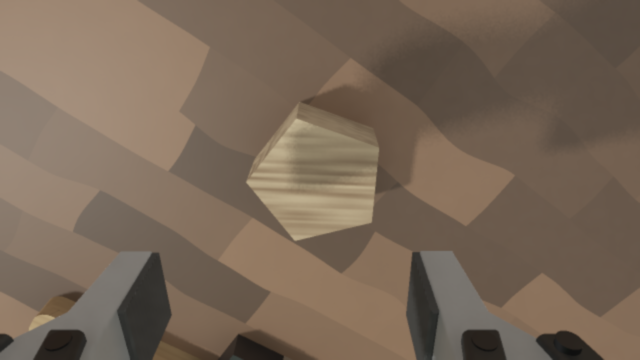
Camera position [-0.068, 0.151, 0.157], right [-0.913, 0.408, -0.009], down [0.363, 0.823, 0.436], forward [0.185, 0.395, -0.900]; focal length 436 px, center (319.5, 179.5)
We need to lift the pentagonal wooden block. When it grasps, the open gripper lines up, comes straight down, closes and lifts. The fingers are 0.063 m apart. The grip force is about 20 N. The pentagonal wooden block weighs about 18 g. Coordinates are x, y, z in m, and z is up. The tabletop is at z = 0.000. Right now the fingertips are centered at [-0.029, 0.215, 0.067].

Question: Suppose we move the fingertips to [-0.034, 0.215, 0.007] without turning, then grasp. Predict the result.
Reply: It's held firmly, and lifts cleanly.

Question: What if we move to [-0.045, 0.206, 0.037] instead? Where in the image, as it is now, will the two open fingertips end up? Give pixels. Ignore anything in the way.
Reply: [225, 184] and [430, 183]

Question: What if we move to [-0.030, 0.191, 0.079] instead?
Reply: [91, 237] and [386, 237]

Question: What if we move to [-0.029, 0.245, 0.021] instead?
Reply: [248, 263] and [413, 262]

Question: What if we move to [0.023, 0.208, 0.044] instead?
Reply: [43, 274] and [237, 274]
